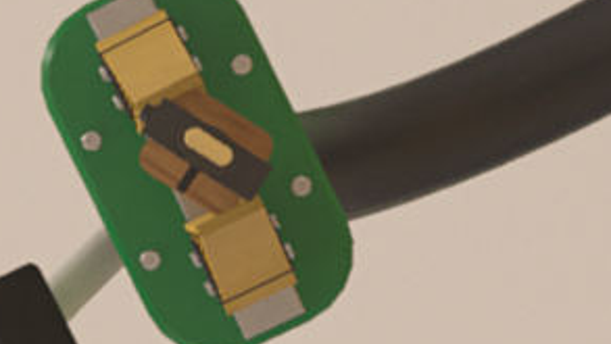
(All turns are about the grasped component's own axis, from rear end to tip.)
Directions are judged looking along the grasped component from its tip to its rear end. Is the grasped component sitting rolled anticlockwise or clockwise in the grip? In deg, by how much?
Anticlockwise, 30°
